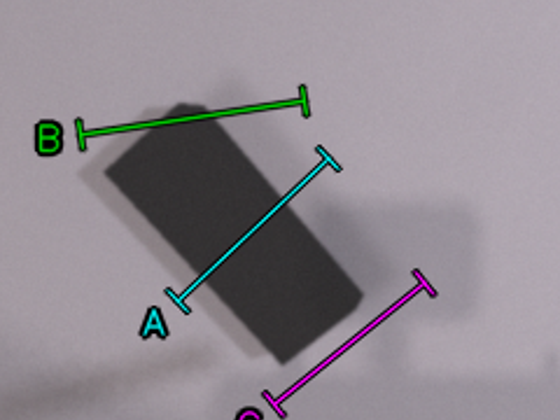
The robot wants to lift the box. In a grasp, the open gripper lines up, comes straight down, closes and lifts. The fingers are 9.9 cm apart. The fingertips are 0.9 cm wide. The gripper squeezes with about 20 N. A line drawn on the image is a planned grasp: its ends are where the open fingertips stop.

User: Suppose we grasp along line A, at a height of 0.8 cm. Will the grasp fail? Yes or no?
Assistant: No
